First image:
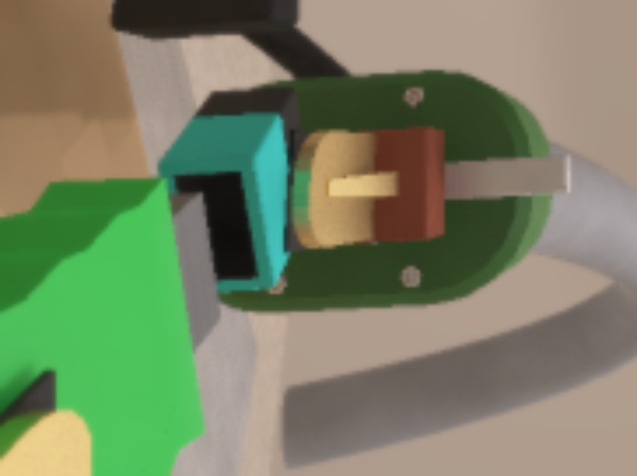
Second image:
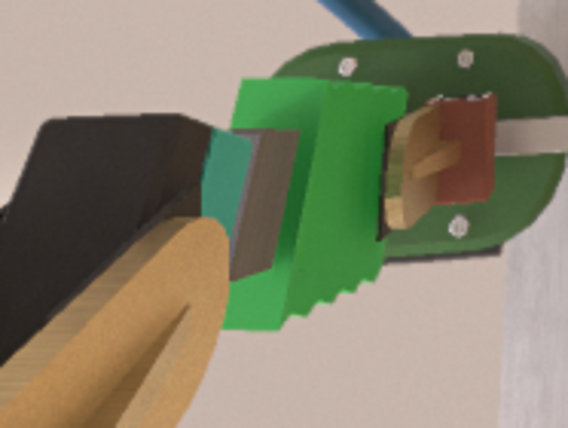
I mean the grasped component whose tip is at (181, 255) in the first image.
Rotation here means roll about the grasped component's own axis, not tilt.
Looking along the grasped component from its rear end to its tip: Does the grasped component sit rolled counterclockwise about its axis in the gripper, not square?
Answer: yes
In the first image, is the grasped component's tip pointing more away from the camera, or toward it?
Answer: away
